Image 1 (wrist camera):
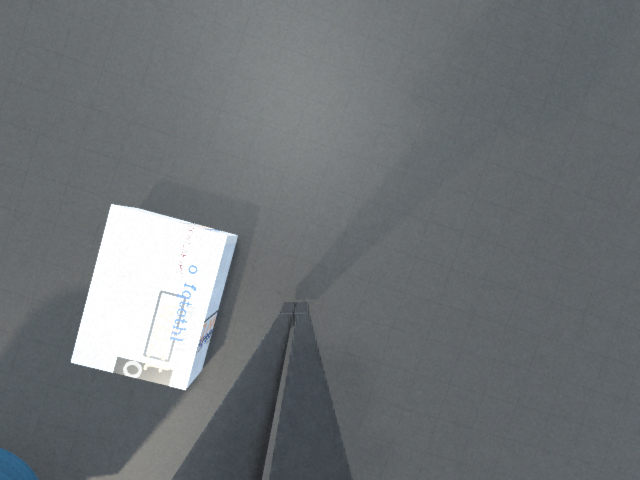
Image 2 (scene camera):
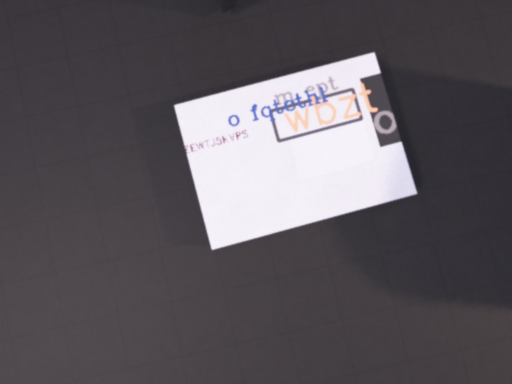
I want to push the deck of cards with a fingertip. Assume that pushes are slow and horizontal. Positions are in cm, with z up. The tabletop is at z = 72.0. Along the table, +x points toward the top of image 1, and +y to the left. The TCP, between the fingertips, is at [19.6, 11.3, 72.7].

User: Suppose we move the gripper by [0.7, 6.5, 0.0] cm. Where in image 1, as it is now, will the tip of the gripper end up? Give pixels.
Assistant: [181, 297]

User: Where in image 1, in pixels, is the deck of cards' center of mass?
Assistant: [160, 294]

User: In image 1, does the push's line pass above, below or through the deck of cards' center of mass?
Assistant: Through it

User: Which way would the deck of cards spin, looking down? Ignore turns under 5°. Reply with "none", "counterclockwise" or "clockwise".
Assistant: none

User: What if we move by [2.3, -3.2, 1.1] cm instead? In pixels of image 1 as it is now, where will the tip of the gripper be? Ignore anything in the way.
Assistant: [353, 271]

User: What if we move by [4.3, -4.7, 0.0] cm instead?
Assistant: [377, 233]
